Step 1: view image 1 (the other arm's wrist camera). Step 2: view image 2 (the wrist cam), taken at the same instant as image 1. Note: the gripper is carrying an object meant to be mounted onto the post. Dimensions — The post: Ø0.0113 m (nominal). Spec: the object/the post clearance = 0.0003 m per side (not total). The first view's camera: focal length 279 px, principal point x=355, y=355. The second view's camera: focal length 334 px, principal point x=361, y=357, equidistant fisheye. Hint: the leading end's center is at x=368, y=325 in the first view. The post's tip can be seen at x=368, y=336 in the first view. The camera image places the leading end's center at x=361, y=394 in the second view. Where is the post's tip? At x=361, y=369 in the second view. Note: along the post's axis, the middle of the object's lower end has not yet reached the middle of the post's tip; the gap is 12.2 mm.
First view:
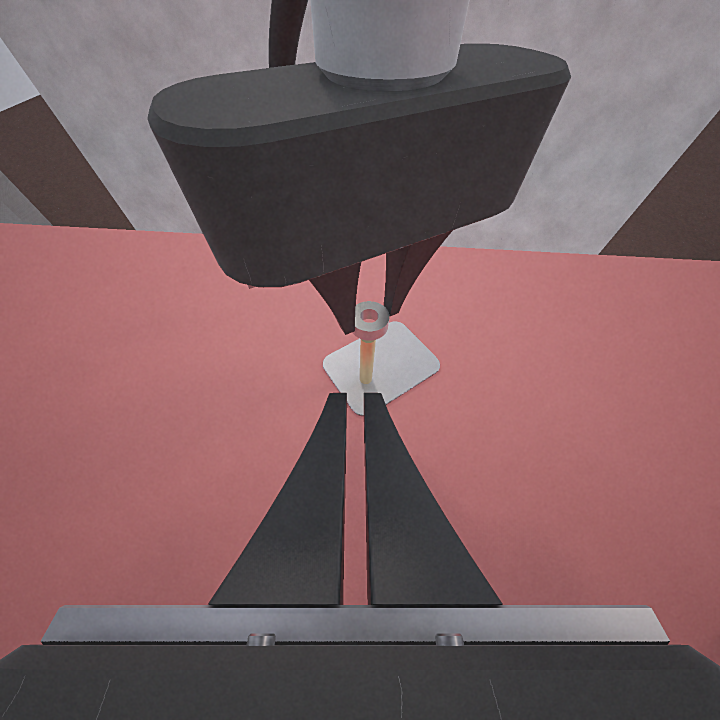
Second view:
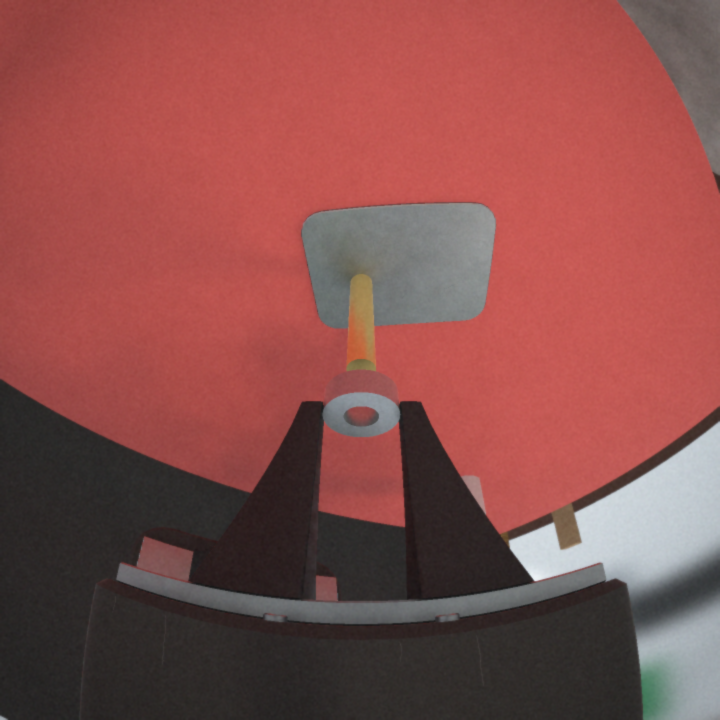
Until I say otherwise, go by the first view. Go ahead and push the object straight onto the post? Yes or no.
Yes. It's lined up and straight, so push it straight on.
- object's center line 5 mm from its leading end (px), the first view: x=369, y=320
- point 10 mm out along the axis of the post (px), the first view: x=368, y=327
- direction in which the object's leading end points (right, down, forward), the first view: [0.00, 0.56, 0.83]
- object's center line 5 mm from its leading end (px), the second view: x=361, y=405
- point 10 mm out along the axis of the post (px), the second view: x=361, y=389
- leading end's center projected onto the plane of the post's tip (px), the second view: x=361, y=369
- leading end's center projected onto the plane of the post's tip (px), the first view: x=368, y=336
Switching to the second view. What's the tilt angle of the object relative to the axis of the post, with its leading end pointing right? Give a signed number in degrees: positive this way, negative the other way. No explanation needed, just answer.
0
